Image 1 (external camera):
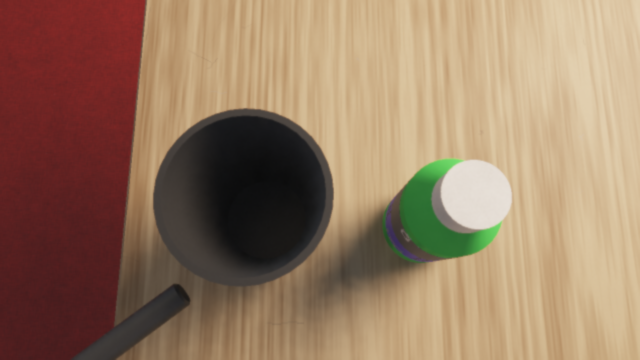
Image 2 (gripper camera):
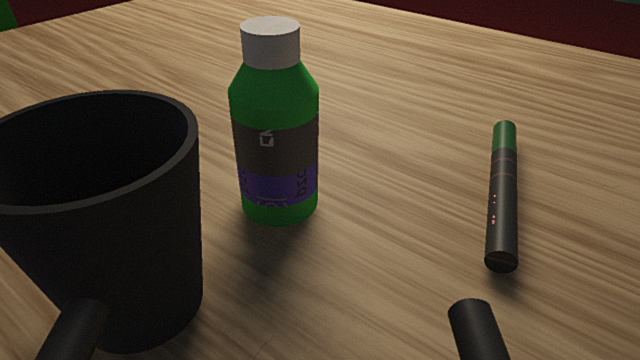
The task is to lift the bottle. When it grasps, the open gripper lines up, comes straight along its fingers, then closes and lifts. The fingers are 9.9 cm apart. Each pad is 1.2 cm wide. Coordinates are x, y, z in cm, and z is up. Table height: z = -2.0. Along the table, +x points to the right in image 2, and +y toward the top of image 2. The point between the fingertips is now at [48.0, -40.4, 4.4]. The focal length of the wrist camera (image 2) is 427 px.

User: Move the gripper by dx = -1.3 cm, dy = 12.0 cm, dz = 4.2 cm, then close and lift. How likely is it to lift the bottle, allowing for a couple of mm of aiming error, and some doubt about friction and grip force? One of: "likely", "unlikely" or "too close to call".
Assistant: too close to call

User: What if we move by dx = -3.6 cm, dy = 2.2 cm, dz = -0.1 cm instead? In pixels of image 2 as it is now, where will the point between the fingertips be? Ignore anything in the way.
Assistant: [178, 254]

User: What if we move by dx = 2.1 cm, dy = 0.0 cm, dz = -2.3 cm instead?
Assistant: [345, 351]

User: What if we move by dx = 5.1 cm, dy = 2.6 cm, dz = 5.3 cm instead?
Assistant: [467, 106]
